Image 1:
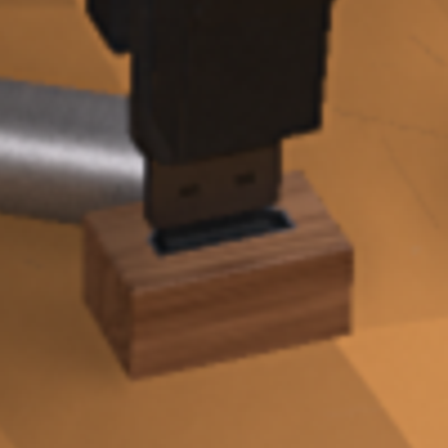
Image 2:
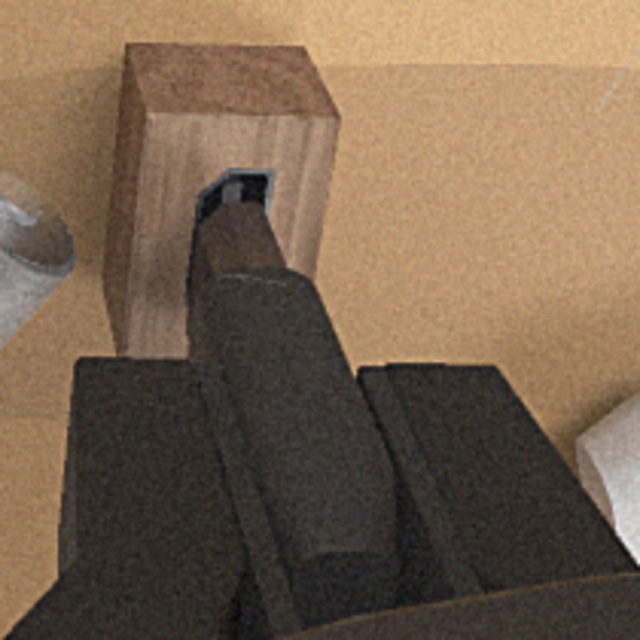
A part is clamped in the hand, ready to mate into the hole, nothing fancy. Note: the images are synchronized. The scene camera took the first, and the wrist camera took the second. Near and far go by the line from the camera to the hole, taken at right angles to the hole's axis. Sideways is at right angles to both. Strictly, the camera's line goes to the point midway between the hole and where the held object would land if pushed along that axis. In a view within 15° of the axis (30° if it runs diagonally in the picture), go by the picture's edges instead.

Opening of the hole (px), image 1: (218, 227)
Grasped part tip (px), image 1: (208, 206)
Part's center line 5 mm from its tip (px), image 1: (209, 166)
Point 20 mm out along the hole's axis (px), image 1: (222, 64)
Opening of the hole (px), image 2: (227, 251)
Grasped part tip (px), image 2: (220, 276)
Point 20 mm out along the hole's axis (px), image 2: (288, 432)
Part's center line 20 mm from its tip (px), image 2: (285, 467)
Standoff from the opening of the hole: 2 mm
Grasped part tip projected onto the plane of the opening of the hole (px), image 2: (214, 259)
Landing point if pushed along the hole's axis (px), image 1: (208, 224)

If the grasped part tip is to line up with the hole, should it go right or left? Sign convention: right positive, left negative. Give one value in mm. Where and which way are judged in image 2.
1

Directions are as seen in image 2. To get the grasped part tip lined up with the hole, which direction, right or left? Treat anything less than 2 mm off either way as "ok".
ok

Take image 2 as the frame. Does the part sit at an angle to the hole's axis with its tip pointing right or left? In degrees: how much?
1 degree left
